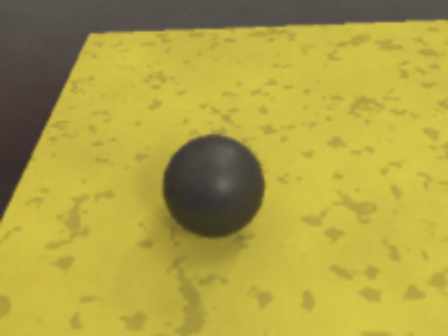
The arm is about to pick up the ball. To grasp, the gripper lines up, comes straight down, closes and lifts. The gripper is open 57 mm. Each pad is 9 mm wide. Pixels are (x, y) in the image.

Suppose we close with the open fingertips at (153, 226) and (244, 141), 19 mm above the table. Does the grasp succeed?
Yes.
